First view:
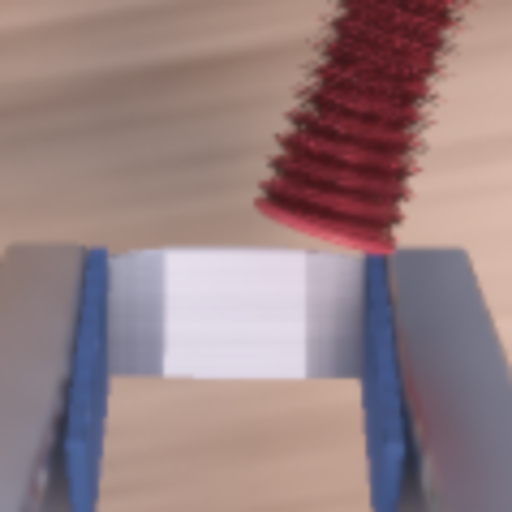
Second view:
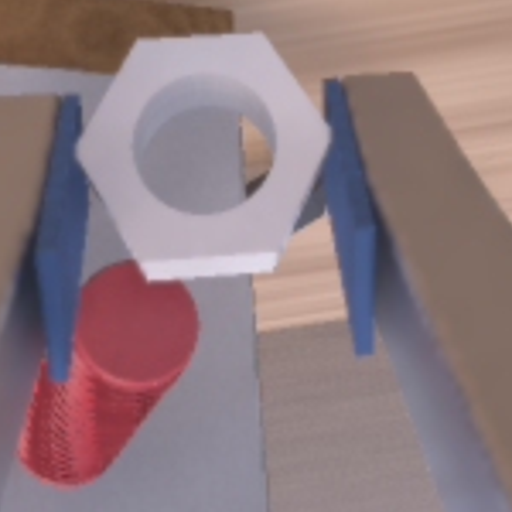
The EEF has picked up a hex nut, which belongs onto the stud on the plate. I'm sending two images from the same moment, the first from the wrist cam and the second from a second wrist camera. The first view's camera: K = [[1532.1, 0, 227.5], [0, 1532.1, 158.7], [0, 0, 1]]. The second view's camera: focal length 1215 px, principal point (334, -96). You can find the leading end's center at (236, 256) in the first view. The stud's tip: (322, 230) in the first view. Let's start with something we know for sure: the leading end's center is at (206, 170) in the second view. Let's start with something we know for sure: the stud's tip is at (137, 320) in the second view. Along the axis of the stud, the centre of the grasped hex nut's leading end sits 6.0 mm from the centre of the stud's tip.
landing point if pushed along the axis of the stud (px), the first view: (257, 189)
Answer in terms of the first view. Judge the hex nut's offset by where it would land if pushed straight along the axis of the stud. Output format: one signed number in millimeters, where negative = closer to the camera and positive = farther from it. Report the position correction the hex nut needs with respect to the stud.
-11.6
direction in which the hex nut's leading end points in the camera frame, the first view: [0.01, -0.99, 0.13]
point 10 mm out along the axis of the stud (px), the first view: (281, 350)
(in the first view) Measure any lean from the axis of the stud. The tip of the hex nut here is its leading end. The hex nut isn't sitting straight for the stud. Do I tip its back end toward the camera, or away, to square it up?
Away
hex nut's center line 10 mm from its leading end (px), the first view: (235, 374)
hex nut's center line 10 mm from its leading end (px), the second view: (204, 142)
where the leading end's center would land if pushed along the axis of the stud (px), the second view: (189, 198)
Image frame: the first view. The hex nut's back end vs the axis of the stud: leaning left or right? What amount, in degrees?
18 degrees right
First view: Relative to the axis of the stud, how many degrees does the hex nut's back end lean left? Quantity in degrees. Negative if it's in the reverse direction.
-18
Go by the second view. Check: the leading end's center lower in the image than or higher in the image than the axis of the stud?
higher
